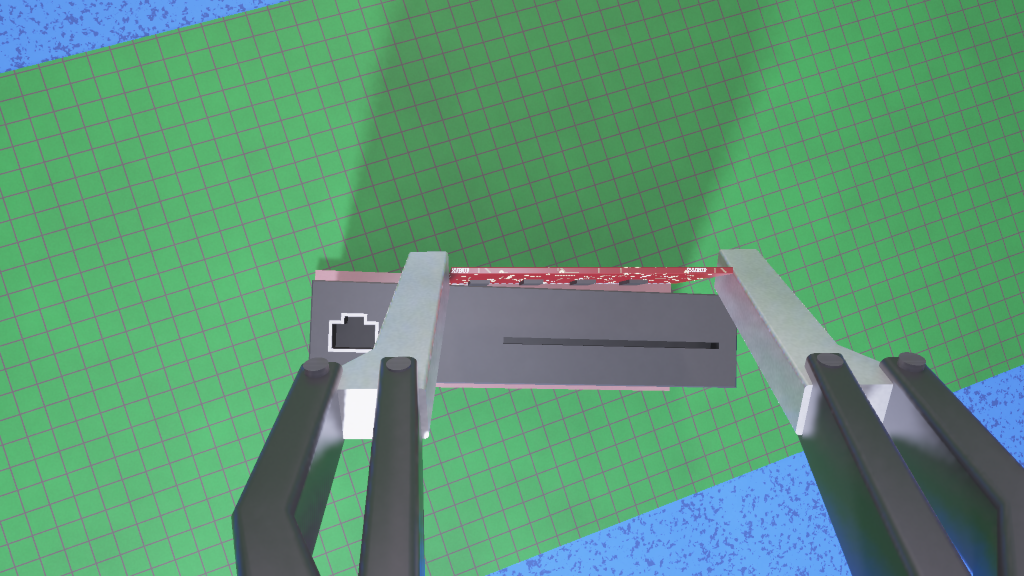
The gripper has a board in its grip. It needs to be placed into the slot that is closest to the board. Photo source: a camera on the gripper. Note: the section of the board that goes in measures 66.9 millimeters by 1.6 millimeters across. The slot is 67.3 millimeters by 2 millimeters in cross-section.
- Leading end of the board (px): [562, 281]
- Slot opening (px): [613, 343]
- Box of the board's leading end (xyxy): [451, 278, 670, 284]
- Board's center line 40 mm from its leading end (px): [593, 271]
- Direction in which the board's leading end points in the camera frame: [-0.11, 0.05, 0.99]
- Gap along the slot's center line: 8 mm
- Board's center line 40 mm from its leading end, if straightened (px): [599, 272]
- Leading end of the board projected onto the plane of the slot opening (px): [557, 282]

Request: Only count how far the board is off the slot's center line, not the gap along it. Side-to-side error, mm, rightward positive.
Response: -17 mm

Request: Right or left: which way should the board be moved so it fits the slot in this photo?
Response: right

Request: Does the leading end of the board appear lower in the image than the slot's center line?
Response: No

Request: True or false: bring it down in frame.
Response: True

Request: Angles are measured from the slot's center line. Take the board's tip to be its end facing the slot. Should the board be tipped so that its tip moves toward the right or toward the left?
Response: Its tip should move toward the left.

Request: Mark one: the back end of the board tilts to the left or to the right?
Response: left

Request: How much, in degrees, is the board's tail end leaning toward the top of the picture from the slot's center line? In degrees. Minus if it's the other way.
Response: 0

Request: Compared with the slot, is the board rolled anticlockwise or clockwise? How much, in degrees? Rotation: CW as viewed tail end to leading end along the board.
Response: Anticlockwise, 2°

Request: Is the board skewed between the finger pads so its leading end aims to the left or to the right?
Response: Left
